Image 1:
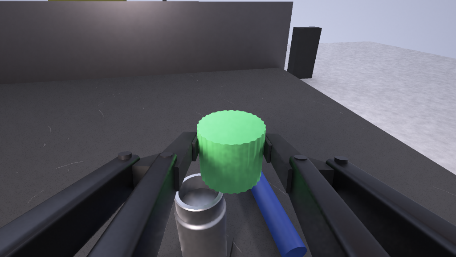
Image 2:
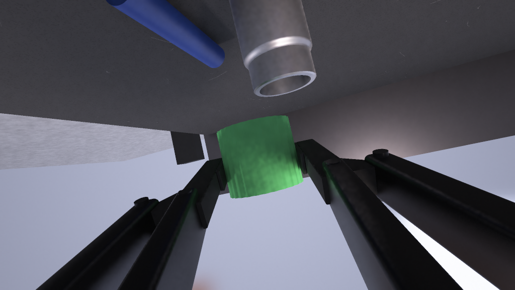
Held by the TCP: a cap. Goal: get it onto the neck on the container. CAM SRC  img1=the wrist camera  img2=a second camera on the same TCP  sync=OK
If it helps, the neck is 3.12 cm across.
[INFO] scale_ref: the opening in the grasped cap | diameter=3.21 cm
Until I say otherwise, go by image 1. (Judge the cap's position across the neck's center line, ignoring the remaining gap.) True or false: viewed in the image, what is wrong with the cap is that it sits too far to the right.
True
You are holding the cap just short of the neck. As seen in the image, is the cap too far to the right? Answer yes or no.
Yes
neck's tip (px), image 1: [198, 189]
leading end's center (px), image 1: [230, 170]
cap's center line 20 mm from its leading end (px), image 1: [231, 142]
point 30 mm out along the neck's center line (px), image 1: [195, 151]
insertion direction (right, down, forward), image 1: [0.00, 0.86, 0.51]
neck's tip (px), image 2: [285, 86]
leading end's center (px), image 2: [252, 125]
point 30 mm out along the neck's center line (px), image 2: [299, 145]
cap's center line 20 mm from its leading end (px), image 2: [261, 165]
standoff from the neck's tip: 15.4 mm
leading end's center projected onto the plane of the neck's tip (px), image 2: [245, 95]
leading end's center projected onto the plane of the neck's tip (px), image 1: [230, 189]
